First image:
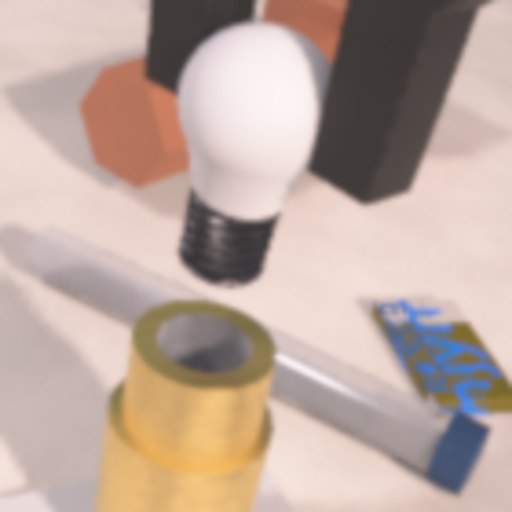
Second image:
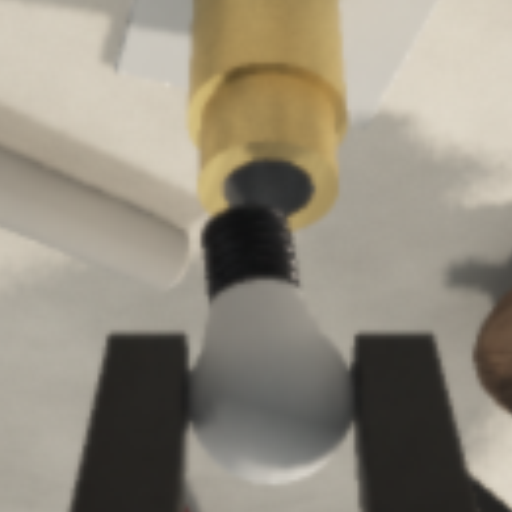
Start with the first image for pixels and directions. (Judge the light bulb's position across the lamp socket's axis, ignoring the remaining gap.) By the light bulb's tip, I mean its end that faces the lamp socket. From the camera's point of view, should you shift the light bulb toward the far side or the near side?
The near side
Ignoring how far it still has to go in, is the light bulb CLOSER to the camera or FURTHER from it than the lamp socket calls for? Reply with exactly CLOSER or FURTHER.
FURTHER
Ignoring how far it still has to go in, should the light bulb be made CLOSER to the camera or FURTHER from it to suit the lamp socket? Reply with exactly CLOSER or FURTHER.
CLOSER
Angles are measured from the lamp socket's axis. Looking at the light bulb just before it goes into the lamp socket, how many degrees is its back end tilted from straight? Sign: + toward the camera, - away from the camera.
+7°
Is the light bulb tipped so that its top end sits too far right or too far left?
right
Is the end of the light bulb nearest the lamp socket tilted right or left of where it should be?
left
